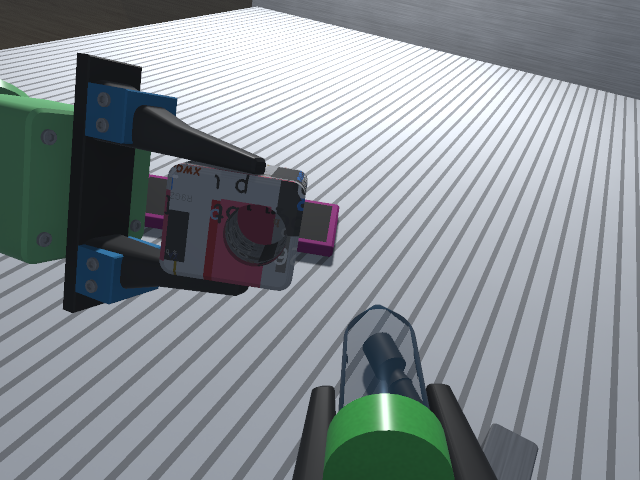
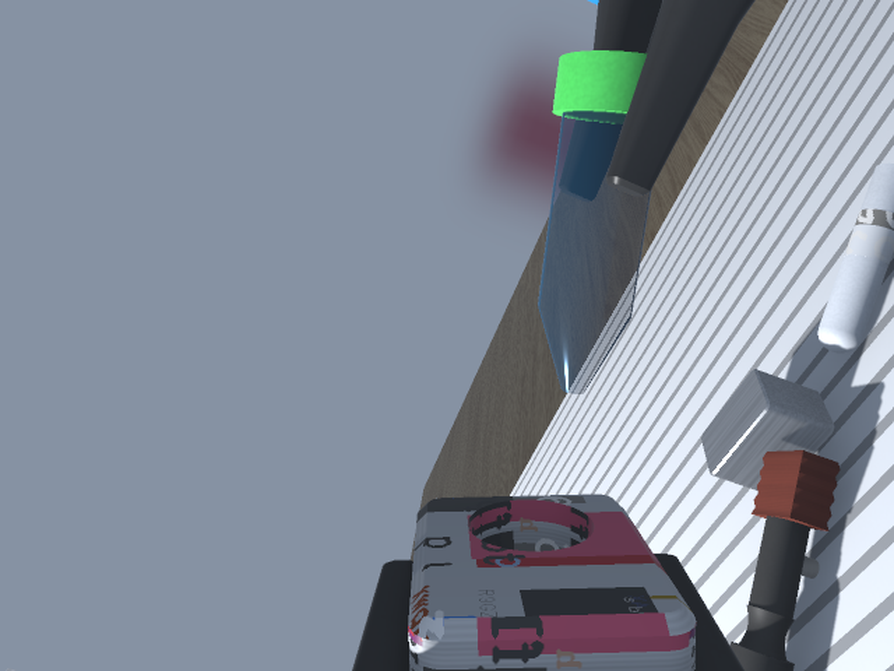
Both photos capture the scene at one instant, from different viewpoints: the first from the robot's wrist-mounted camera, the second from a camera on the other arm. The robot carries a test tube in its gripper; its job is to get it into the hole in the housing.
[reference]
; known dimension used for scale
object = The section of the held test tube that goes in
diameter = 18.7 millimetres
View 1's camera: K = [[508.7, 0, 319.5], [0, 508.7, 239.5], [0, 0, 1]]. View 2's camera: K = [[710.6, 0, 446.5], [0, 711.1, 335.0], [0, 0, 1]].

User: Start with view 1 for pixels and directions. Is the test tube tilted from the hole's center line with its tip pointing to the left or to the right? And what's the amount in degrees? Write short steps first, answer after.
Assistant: Tip at (377, 311)
50 mm back along its center line: (384, 428)
If it were straight, that would be at (407, 405)
The difference has a component of 21.4 px to the left
At about 5.12 px/mm, that's 21.4 / 5.12 = 4.2 mm
Its tail end leans asin(4.2 / 50) = 5° that way, so its tip points to the right
Final answer: Right, 5°
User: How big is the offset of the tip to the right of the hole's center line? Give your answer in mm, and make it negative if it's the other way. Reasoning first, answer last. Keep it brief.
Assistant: Tip at (377, 311), hole at (254, 235)
Gap along the axis ≈ 11.6 mm
Pushed straight in, it lands at (373, 298)
Its miss has a component of 119.3 px to the right
Scale that way ≈ 3.26 px/mm
Offset = 119.3 / 3.26 = 36.6 mm
Final answer: 36.6
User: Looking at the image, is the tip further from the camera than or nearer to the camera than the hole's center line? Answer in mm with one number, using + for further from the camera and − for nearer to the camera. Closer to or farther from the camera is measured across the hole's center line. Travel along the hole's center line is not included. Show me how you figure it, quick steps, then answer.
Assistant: View 1: tip at (377, 311), hole at (254, 235)
View 2: tip at (572, 390), hole at (530, 523)
Let g be the gap along the axis, d the offset away from view 1's camera, and s the offset to the right in view 1
s ≈ 36.6 mm
In view 1 it looks 2.4 mm out along the axis: 0.25 g + 0.85 d - 0.46 s = 2.4
In view 2 it looks 26.6 mm out along the axis: 0.92 g + 0.11 d + 0.38 s = 26.6
Solving: g = 11.5 mm, d = 19.2 mm
Final answer: 19.2
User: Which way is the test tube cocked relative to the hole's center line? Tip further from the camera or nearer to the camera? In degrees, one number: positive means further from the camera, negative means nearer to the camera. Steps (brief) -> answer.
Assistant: Tip at (377, 311)
50 mm back along its center line: (384, 428)
If it were straight, that would be at (407, 405)
The difference has a component of 25.0 px further from the camera
At about 4.6 px/mm, that's 25.0 / 4.6 = 5.4 mm
Its tail end leans asin(5.4 / 50) = 6° that way, so its tip points nearer to the camera
Final answer: -6
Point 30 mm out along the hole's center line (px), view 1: (240, 262)
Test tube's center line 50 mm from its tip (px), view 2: (608, 140)
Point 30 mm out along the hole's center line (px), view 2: (529, 330)
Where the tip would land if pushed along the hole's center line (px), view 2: (572, 445)
